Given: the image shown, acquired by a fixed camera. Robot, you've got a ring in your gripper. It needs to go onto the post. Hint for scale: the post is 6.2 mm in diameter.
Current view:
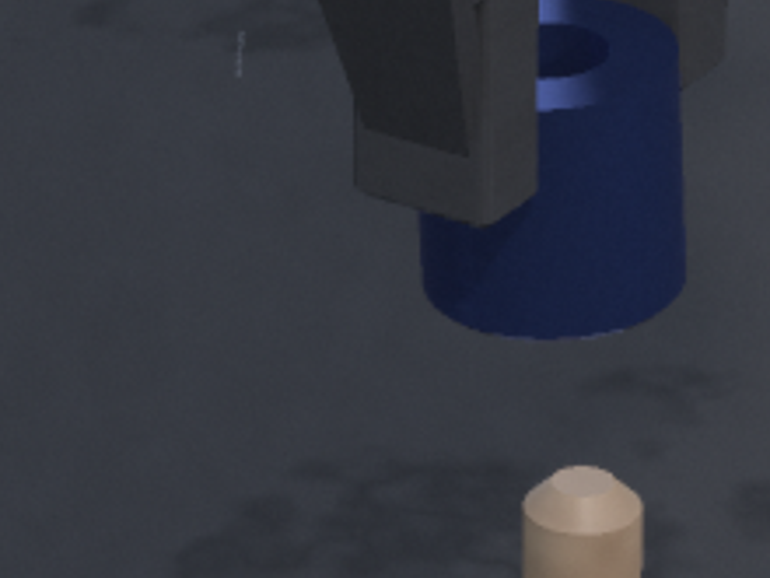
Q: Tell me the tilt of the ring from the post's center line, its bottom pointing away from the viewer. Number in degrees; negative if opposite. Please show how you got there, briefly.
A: If it were straight, the ring would be seen about 63° from end-on
It's seen about 62° from end-on
Its tail end leans 63 - 62 = 1° toward the viewer, so its bottom points away from the viewer
=> 1
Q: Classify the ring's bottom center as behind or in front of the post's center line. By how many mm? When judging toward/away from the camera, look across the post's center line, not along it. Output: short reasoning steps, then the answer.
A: Bottom at (553, 282), post at (582, 481)
Gap along the axis ≈ 11.4 mm
Pushed straight on, it lands at (552, 474)
Its miss has a component of 6.5 px away from the viewer
Scale that way ≈ 9.16 px/mm
Offset = 6.5 / 9.16 = 0.7 mm
=> behind, 0.7 mm
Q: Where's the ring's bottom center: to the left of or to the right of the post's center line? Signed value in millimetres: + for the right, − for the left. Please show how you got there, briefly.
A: Bottom at (553, 282), post at (582, 481)
Gap along the axis ≈ 11.4 mm
Pushed straight on, it lands at (552, 474)
Its miss has a component of 30.2 px to the left
Scale that way ≈ 19.01 px/mm
Offset = 30.2 / 19.01 = 1.6 mm
=> -1.6
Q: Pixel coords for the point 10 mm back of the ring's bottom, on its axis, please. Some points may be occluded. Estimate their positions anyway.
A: (546, 110)
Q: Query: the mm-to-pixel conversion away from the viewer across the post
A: 9.2
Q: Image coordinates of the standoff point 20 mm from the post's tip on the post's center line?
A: (585, 140)
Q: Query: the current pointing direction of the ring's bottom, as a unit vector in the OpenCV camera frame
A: [0.08, 0.92, 0.39]
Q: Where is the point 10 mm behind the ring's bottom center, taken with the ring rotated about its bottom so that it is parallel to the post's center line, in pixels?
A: (555, 109)
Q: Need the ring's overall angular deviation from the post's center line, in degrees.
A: 3°
